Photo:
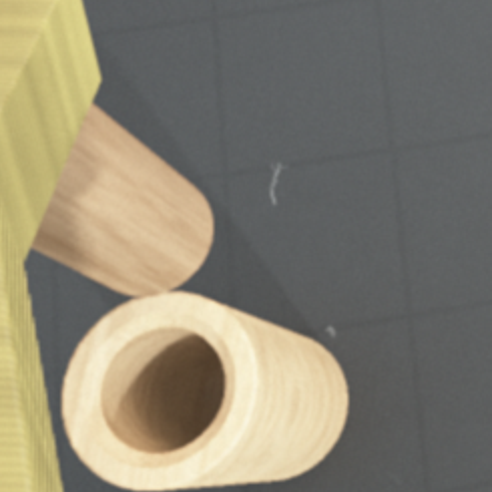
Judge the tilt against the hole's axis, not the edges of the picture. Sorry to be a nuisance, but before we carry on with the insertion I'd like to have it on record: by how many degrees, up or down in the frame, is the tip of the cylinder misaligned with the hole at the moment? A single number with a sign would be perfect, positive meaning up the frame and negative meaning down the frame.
-3°
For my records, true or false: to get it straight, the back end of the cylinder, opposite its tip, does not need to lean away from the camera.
True
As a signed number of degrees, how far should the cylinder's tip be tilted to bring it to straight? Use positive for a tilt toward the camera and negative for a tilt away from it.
-3°
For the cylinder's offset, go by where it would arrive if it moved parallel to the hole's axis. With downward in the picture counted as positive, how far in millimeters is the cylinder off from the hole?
-15.5 mm
